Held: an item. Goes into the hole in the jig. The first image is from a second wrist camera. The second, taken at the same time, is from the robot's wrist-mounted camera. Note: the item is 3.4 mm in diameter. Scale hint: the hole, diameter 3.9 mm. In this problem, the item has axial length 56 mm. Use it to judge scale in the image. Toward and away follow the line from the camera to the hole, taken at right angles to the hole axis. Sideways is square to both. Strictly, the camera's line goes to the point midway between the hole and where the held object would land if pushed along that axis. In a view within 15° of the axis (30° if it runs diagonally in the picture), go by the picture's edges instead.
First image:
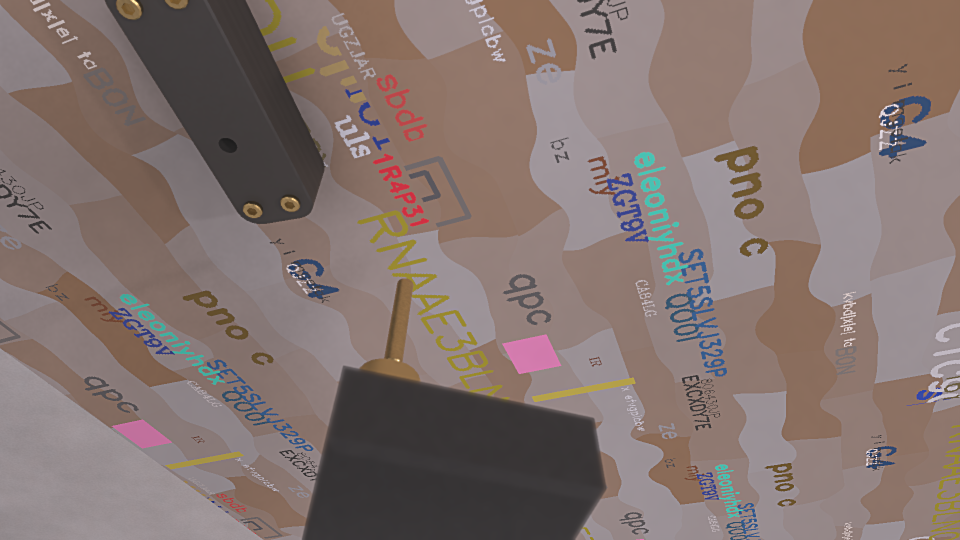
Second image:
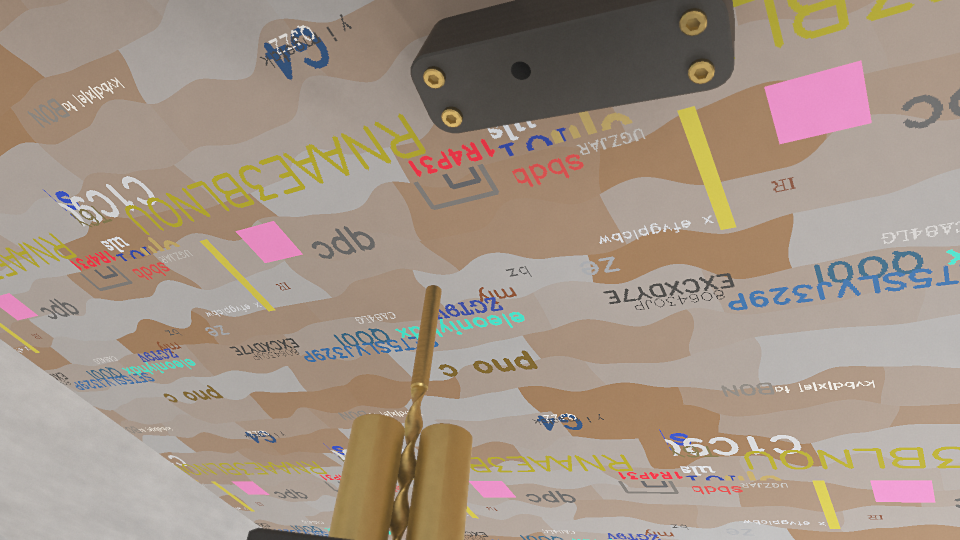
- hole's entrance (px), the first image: (227, 145)
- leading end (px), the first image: (405, 283)
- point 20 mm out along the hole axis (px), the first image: (198, 205)
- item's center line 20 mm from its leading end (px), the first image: (395, 347)
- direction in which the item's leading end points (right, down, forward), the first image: [0.00, -0.58, 0.81]
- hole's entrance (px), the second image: (520, 70)
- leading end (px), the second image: (434, 289)
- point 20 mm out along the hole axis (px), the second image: (496, 133)
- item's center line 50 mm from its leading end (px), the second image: (400, 516)
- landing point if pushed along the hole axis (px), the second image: (462, 217)
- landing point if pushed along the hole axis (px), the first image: (415, 212)
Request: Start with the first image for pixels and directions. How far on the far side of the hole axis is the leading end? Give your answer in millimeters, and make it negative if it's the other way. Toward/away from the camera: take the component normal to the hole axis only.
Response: 2
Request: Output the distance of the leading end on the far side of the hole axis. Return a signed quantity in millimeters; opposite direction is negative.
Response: 2
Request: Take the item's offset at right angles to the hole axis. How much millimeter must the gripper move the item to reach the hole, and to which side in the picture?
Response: 43 mm to the left
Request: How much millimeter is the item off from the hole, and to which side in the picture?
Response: 43 mm to the right
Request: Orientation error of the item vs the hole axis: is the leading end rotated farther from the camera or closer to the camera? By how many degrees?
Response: farther, 10°
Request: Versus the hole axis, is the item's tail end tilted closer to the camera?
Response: yes
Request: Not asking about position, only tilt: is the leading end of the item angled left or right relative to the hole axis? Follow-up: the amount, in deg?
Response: right, 2°
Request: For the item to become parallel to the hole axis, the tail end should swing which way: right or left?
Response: right
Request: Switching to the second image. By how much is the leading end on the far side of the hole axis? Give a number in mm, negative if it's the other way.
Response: 43
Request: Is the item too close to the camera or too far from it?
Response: Too far
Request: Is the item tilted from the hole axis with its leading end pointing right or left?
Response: left
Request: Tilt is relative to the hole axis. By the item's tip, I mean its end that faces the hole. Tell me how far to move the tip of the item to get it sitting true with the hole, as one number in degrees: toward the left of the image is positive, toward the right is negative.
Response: -10°
